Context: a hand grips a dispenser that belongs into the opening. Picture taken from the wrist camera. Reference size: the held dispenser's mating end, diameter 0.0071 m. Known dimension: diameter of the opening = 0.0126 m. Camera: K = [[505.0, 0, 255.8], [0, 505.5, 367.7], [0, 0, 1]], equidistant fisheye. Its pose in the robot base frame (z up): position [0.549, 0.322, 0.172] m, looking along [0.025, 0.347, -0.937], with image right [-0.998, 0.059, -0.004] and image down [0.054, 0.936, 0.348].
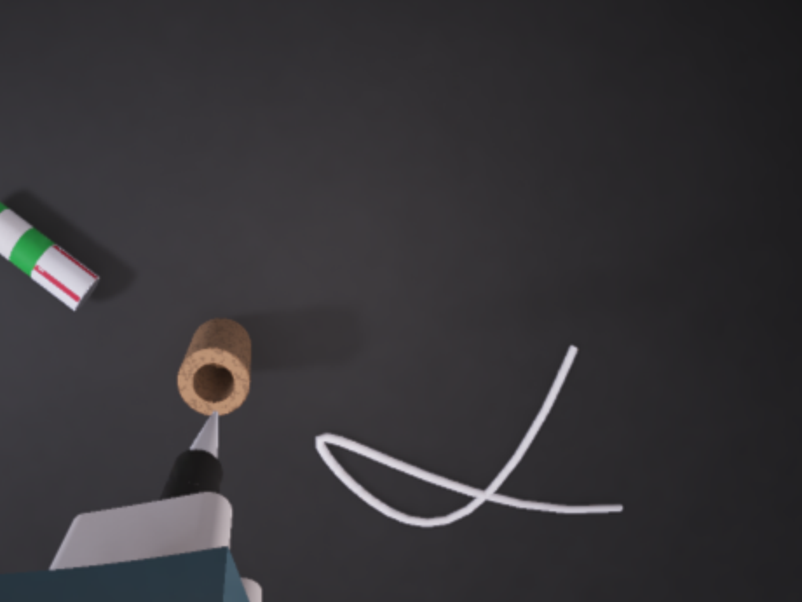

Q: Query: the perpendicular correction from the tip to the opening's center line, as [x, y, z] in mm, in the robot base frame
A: [2.8, 1.8, 0.0]
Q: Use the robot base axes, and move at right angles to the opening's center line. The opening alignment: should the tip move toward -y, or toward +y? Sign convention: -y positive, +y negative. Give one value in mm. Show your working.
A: Move to the right ≈ -2.2 mm, along [-0.96, 0.27, 0.00]
Move away from the viewer ≈ 2.4 mm, along [0.27, 0.96, 0.00]
y: -2.2 × 0.27 + 2.4 × 0.96 = 1.7 mm
Answer: -1.7
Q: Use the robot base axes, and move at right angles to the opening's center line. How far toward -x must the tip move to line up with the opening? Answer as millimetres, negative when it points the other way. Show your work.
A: Move to the right ≈ -2.2 mm, along [-0.96, 0.27, 0.00]
Move away from the viewer ≈ 2.4 mm, along [0.27, 0.96, 0.00]
x: -2.2 × -0.96 + 2.4 × 0.27 = 2.8 mm
Answer: -2.8
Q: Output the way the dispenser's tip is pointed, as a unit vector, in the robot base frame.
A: [-0.02, 0.08, -1.00]
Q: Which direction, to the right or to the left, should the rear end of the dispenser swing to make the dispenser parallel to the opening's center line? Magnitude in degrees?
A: right, 3°
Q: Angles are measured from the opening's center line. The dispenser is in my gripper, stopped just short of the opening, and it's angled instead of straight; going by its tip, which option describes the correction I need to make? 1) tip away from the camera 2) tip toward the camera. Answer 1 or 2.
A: 2
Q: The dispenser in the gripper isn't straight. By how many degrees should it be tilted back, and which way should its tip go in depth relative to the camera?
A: 4°, tip toward the camera
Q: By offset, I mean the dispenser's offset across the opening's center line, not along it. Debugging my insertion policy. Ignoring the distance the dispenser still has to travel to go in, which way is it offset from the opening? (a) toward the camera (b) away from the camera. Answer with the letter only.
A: a
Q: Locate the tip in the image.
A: x=215, y=413
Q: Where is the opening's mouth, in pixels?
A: x=213, y=383
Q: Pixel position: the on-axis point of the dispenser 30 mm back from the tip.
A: x=198, y=468
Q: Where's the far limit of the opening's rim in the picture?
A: x=209, y=402
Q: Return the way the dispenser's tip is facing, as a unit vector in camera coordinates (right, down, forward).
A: [0.03, -0.27, 0.96]
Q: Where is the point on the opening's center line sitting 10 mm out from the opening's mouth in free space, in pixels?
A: x=210, y=396
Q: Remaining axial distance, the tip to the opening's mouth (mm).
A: 24.7 mm
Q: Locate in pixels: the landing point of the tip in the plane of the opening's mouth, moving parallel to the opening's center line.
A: x=222, y=377
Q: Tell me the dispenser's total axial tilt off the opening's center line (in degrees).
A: 5°
